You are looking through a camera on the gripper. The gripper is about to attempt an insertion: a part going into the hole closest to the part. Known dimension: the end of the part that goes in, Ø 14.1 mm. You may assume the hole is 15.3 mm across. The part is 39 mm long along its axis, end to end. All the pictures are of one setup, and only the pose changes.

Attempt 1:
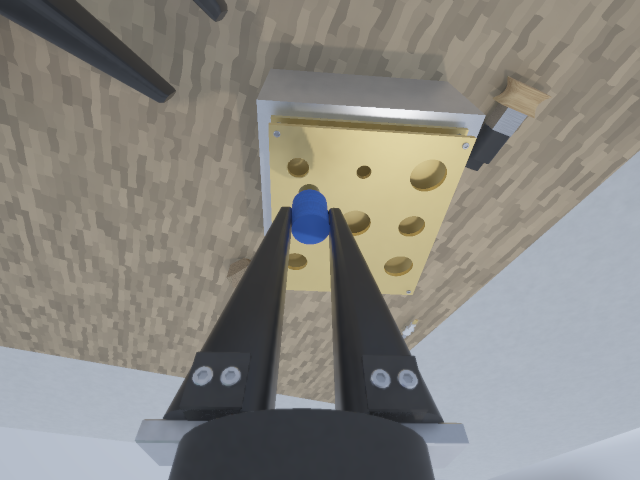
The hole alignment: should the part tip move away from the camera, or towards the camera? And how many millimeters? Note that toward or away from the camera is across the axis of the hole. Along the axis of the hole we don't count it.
4 mm towards

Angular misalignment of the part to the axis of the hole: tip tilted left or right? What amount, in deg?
2.4° left

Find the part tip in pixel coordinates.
(309, 192)

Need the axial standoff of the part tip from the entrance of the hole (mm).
24

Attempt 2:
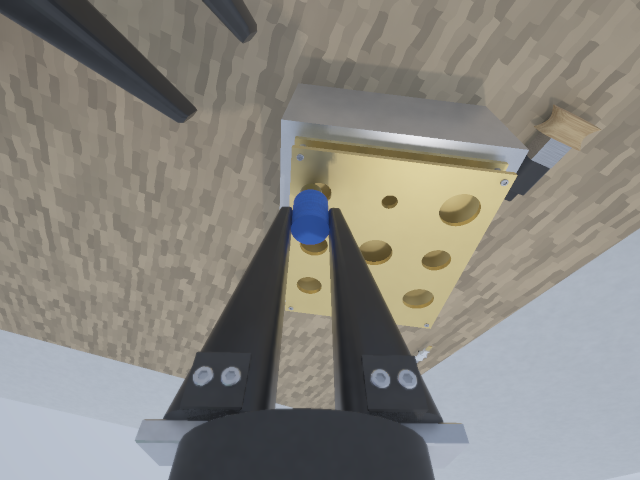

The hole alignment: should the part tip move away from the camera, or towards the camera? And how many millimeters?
1 mm away

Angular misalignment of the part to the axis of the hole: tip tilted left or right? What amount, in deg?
4.8° left

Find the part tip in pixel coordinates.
(311, 192)

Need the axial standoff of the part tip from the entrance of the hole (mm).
2

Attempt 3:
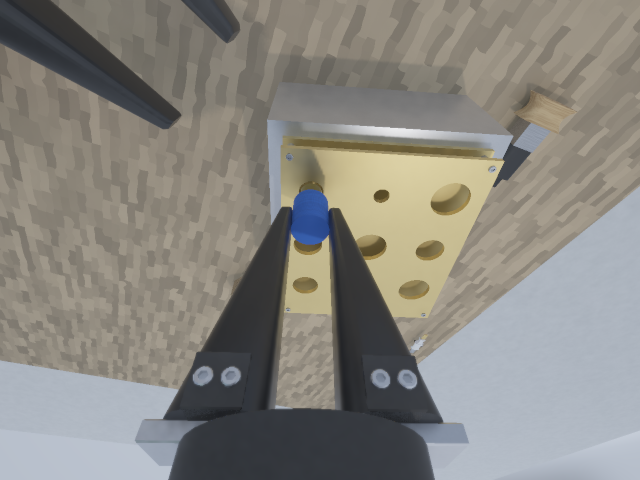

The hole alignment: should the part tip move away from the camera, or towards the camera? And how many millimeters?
0 mm

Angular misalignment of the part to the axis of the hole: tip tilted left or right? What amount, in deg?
0.0°

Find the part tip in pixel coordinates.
(311, 192)

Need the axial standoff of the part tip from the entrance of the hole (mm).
0

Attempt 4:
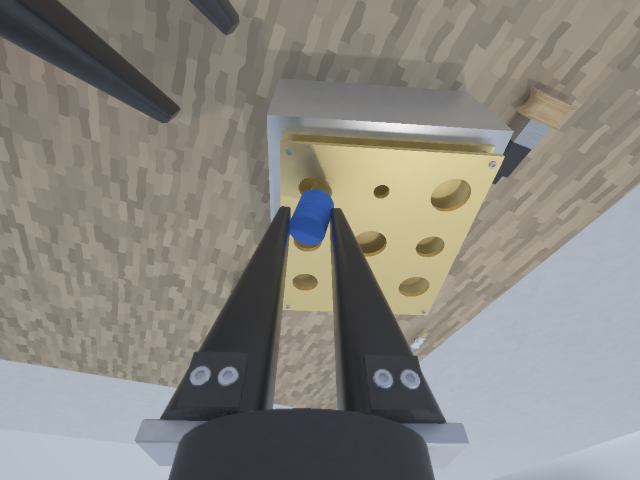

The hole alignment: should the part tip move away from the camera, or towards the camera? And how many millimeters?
1 mm towards

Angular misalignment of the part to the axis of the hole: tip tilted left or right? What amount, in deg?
13.5° right

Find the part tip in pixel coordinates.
(321, 191)

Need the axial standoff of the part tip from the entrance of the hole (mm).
2
